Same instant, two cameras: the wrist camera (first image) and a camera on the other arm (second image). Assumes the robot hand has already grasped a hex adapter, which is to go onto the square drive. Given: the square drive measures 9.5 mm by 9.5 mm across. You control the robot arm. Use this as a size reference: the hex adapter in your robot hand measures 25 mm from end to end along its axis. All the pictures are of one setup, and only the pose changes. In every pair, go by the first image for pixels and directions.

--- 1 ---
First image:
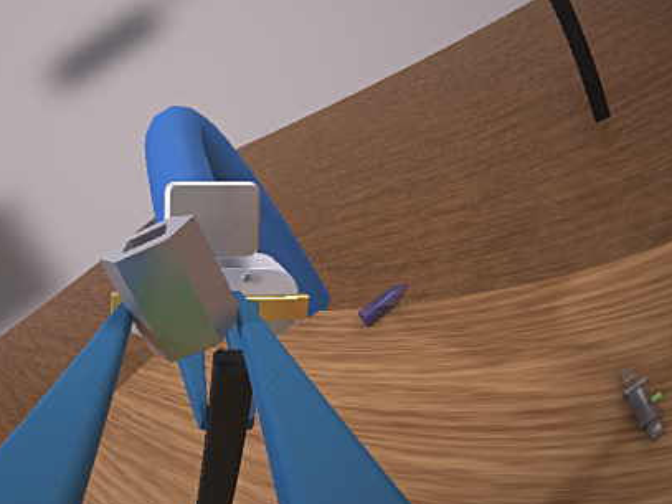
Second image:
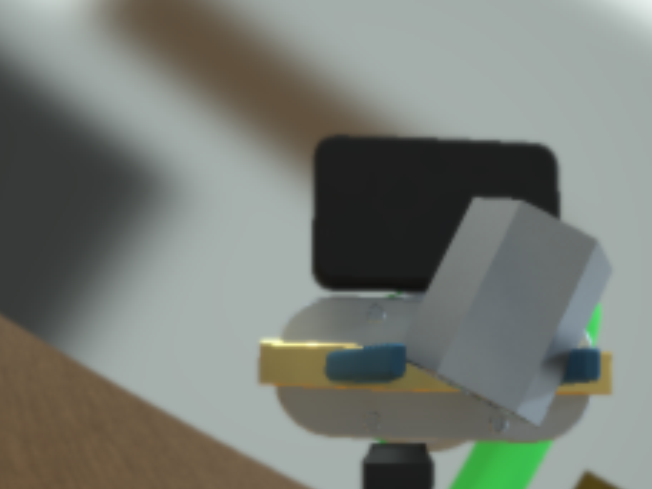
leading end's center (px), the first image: [195, 332]
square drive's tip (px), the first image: [234, 354]

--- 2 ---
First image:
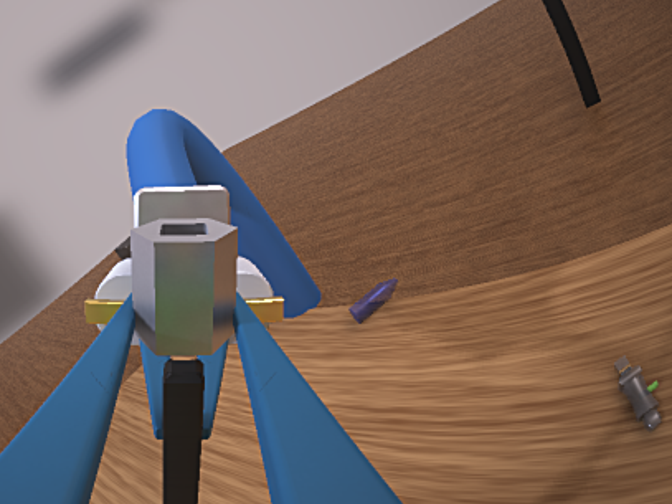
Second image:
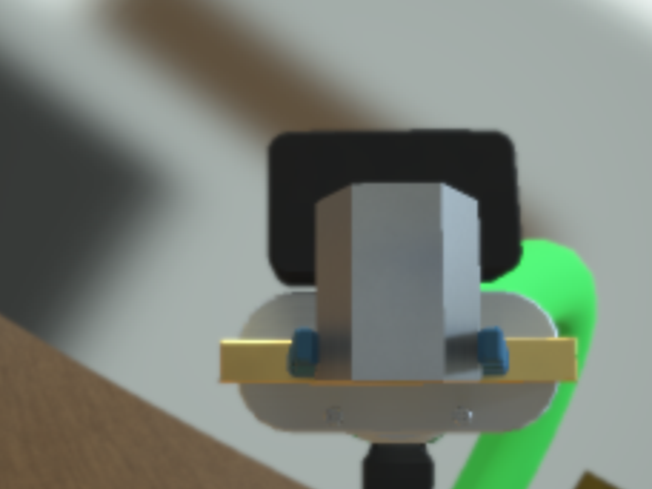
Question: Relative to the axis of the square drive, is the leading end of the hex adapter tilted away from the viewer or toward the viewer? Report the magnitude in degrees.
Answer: 0°
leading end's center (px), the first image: [184, 334]
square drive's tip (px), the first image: [183, 365]
